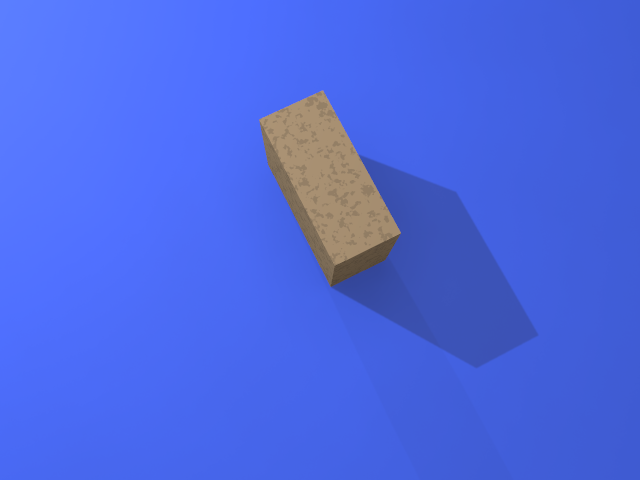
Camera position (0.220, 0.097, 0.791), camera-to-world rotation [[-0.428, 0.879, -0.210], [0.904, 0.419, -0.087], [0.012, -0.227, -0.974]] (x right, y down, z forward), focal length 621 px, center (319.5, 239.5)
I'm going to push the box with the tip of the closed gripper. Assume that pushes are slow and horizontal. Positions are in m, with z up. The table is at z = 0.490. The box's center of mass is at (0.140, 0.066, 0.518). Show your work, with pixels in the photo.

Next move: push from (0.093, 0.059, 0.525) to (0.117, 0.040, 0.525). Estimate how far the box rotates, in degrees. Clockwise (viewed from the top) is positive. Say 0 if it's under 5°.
Center of mass: (327, 195)
Path: (356, 96) to (297, 123)
Looking along the push, its line passes 0.035 m right of the center of mass.
Pushing on the right turns it counterclockwise.
Answer: -28
